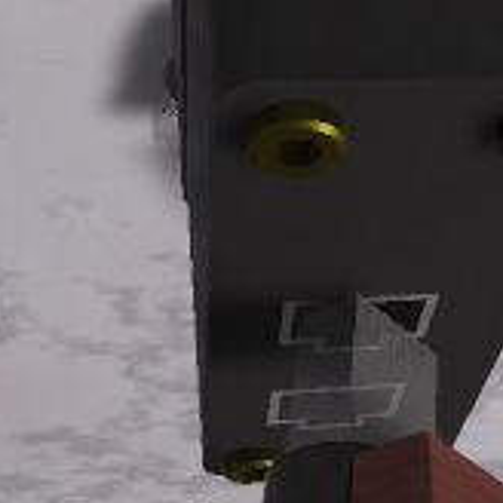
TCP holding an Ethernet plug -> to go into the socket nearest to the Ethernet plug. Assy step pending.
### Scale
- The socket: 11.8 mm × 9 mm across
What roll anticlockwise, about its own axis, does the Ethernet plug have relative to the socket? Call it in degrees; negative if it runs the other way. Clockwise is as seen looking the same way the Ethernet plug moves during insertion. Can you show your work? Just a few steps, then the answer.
Across its leading end, its midline runs from (332, 349) to (408, 318)
Matched to the socket, that would run from (364, 359) to (376, 306)
So it's rolled about 45° clockwise
Answer: -45
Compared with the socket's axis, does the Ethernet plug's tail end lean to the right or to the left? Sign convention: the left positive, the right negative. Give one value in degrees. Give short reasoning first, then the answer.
Leading end at (370, 334)
10 mm back along its center line: (363, 431)
If it were straight, that would be at (383, 438)
The difference has a component of 19.2 px to the left
At about 11.68 px/mm, that's 19.2 / 11.68 = 1.6 mm
Its tail end leans asin(1.6 / 10) = 9° that way, so its leading end points to the right
Answer: 9
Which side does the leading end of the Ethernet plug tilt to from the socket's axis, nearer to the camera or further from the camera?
further
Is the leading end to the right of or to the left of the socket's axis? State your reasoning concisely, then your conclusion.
Leading end at (370, 334), socket at (357, 319)
Gap along the axis ≈ 1.5 mm
Pushed straight in, it lands at (368, 319)
Its miss has a component of 10.5 px to the right
Scale that way ≈ 11.06 px/mm
Offset = 10.5 / 11.06 = 0.9 mm
Answer: right
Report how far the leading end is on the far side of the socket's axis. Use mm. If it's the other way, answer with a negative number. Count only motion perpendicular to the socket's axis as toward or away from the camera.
0.2
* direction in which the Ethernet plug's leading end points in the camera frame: [0.02, -0.80, 0.61]
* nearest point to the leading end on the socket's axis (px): (359, 334)
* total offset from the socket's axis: 1.0 mm
